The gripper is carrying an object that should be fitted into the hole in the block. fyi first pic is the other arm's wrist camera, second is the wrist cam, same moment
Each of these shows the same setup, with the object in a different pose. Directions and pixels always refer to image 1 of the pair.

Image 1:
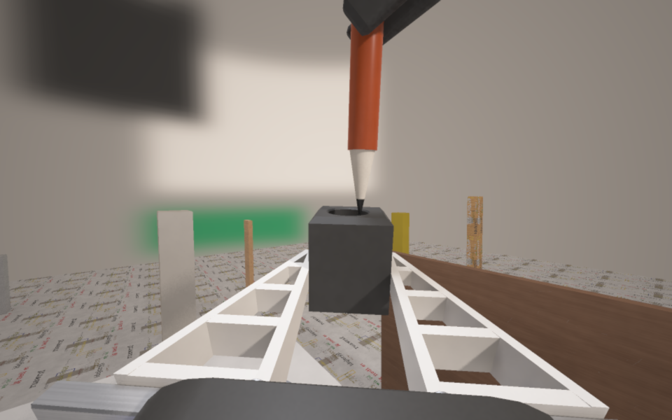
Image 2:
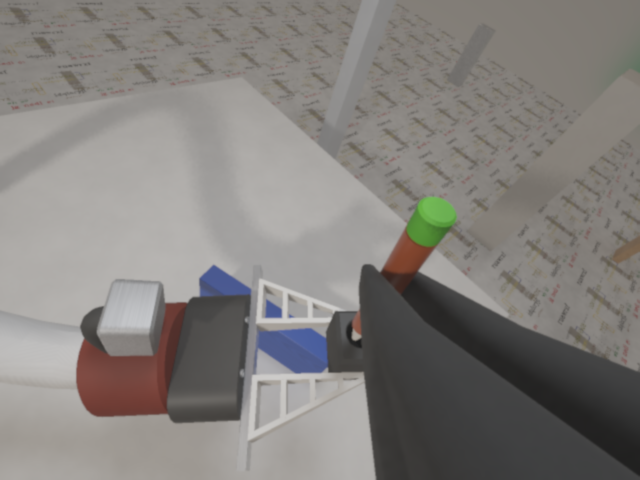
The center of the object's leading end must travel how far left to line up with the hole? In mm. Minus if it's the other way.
5.2
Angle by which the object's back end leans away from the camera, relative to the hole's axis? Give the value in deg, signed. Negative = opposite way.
0
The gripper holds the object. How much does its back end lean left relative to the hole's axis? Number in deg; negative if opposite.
0
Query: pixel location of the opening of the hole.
[348, 211]

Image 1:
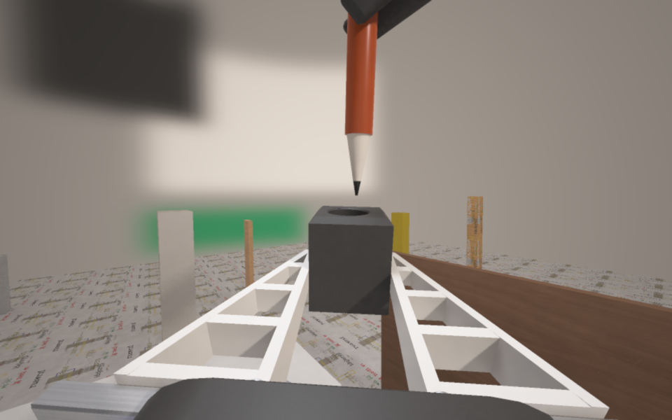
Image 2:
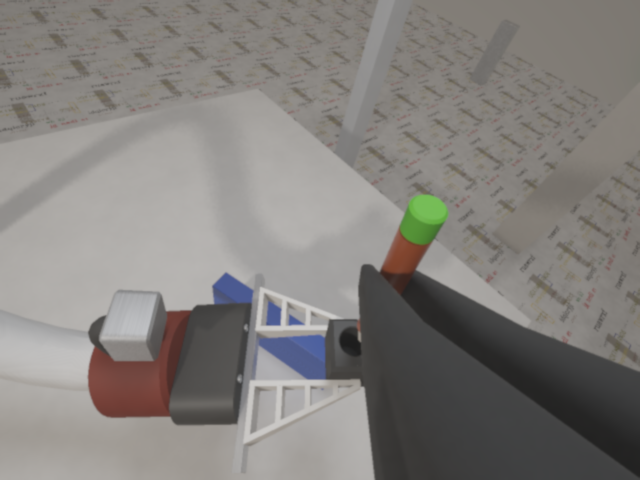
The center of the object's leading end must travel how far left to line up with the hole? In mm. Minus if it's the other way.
3.6
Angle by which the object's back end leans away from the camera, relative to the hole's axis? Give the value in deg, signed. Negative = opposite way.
0
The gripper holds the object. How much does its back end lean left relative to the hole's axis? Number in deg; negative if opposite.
0
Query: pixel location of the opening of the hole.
[348, 211]

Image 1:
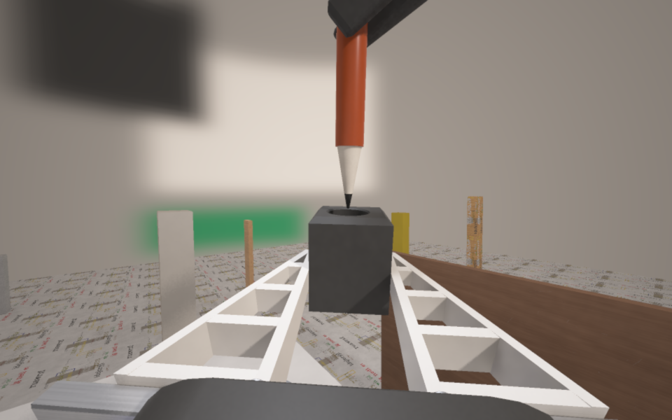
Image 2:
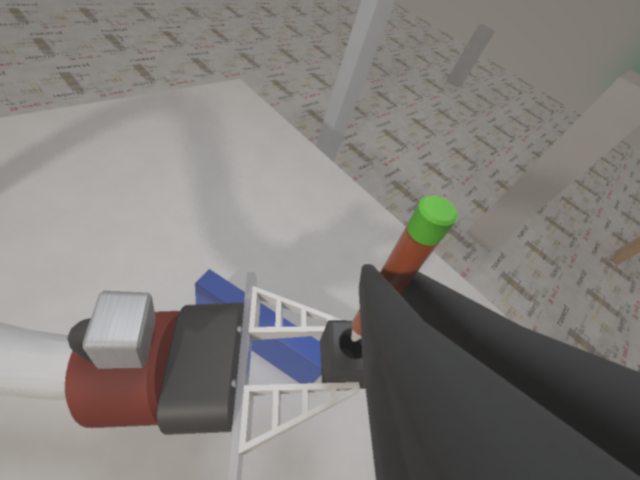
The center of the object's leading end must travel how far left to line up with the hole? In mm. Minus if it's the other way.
-0.1
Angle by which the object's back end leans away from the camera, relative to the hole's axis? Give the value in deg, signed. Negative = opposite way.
0
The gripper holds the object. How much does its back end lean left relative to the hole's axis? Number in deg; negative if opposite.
0
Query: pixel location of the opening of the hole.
[348, 211]

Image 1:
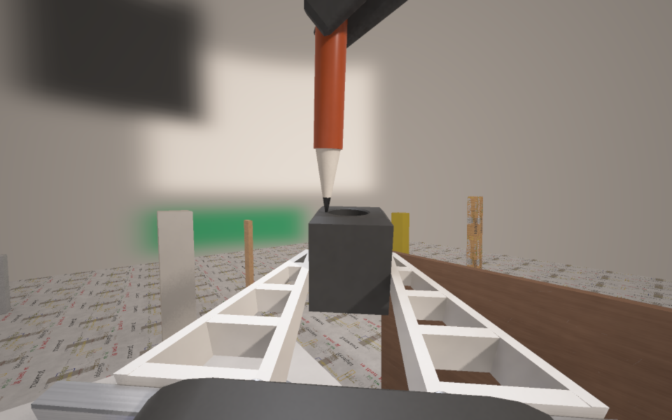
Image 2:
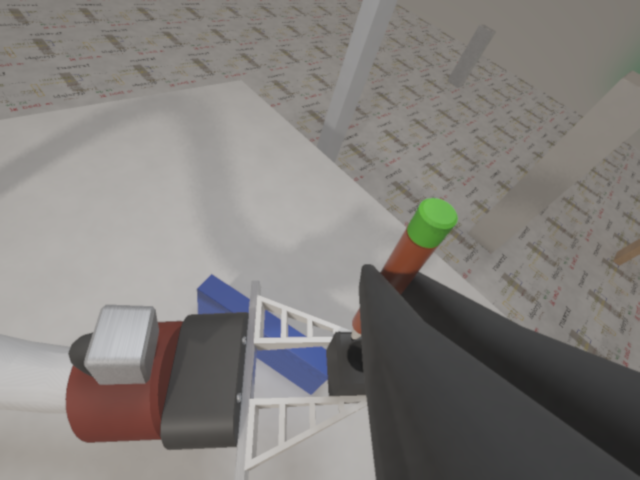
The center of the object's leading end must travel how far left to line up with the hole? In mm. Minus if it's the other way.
-9.7
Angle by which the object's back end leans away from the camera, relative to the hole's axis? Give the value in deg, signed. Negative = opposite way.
0
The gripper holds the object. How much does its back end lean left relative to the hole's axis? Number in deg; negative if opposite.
-1
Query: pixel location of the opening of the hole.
[348, 211]

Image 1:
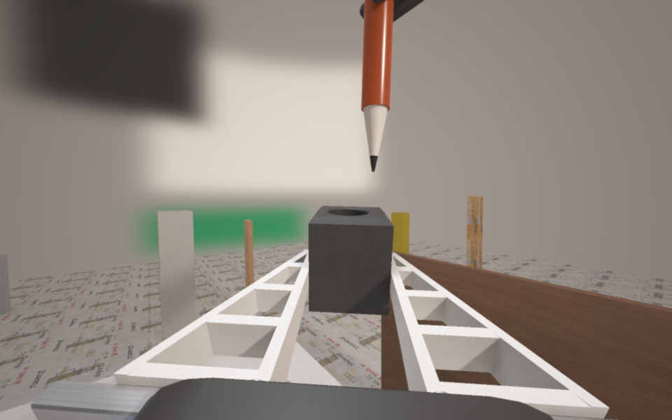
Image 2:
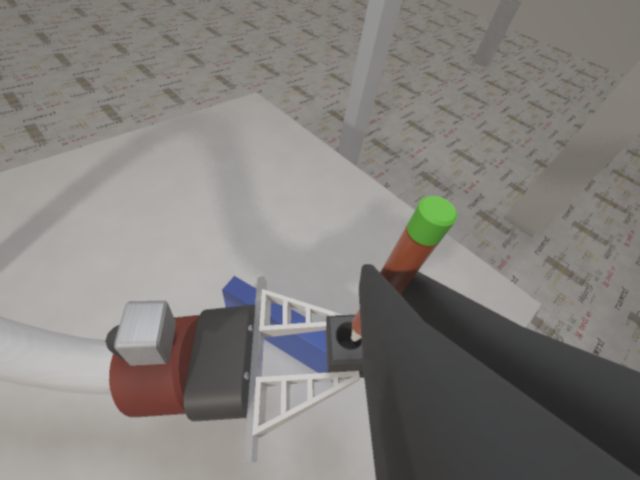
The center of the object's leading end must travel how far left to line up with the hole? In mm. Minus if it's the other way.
10.5
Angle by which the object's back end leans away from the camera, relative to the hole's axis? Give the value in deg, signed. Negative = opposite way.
8
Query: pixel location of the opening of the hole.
[348, 211]

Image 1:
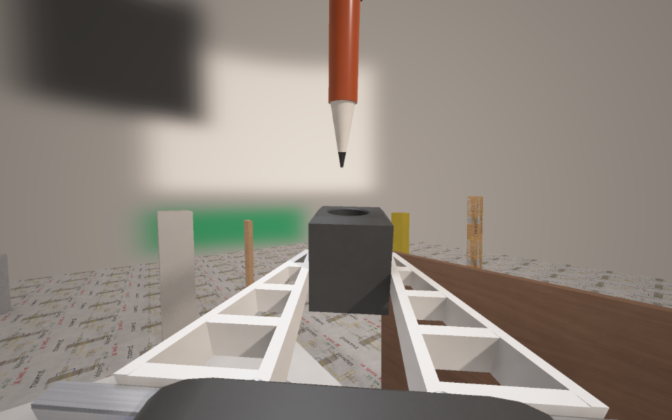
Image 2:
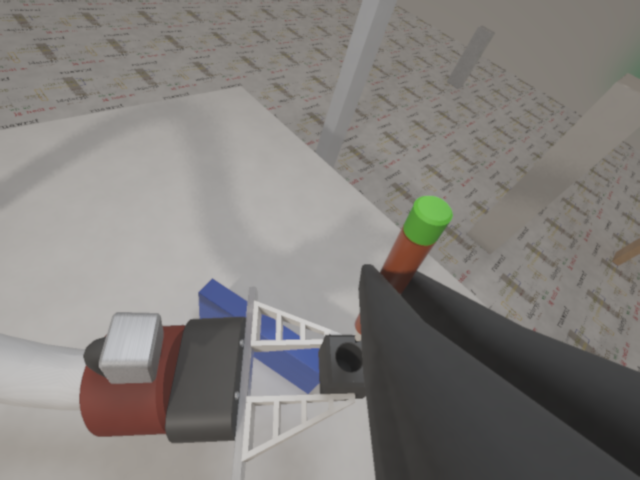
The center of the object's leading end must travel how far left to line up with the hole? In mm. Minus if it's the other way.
-3.3
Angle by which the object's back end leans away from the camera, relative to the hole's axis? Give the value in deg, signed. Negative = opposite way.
-2
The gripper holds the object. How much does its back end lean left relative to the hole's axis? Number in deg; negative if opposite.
0
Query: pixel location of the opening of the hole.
[348, 211]
